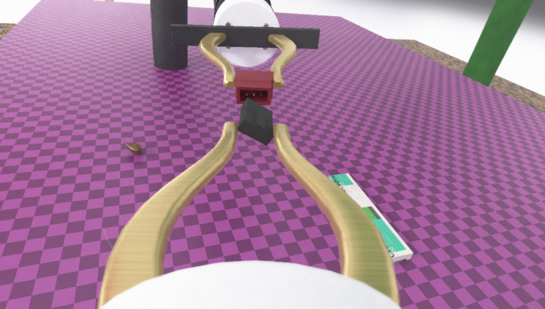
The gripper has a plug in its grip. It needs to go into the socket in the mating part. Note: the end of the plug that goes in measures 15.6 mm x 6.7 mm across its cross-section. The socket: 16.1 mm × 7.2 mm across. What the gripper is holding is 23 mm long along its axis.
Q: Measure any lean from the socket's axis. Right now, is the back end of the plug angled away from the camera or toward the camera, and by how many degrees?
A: Away from the camera, 3 degrees
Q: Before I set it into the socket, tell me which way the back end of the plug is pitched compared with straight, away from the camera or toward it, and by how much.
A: Away from the camera by 3°
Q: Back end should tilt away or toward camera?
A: toward
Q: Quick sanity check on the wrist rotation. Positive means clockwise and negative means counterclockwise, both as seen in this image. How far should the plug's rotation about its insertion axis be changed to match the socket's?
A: -31°
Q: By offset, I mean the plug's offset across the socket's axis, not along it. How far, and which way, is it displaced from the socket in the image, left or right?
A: 1.9 mm right
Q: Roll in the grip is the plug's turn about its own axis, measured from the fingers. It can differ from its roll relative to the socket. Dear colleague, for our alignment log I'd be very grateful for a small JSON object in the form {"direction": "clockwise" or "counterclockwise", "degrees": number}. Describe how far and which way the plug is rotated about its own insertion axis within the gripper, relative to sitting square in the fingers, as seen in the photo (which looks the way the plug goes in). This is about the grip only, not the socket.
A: {"direction": "clockwise", "degrees": 31}
